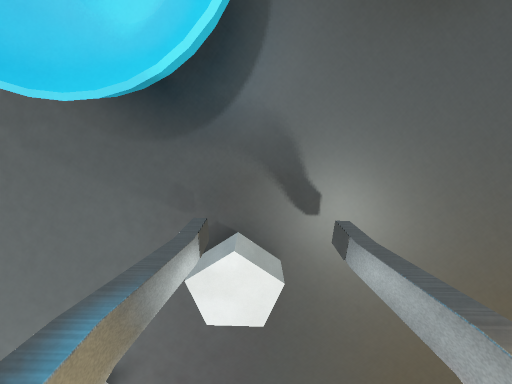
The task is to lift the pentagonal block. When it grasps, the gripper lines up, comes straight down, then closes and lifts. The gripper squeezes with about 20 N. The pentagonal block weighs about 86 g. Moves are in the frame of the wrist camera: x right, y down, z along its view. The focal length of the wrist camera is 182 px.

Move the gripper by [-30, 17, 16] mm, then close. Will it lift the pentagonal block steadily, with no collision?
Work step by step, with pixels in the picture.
Open fingertips: [174, 247] and [284, 249]
Their height above the table: 14 mm
Way in: clear.
The fingers overlap it by 12 mm from their tips.
They only catch its edge, so the first finger pushes it aside.
Answer: No.
